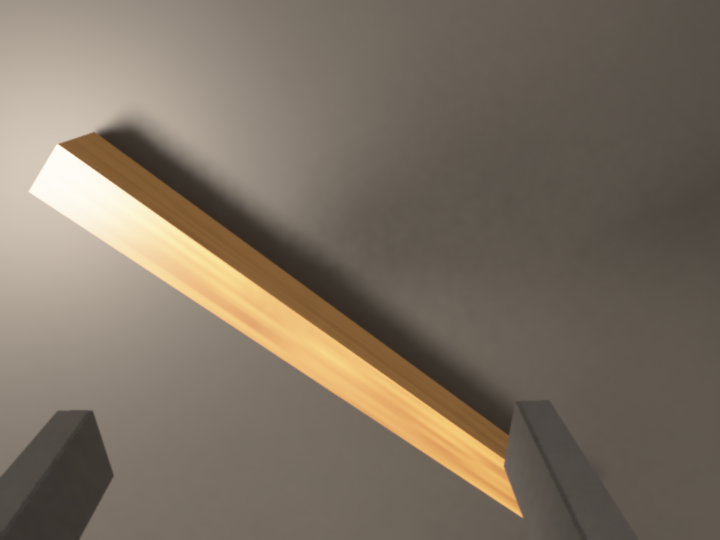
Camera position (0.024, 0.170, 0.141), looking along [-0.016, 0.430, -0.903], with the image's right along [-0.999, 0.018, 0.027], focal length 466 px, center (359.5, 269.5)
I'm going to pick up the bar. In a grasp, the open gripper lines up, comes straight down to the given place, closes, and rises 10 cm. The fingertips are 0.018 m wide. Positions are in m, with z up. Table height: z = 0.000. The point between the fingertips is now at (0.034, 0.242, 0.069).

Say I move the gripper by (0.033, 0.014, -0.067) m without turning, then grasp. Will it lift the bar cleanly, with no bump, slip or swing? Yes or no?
No
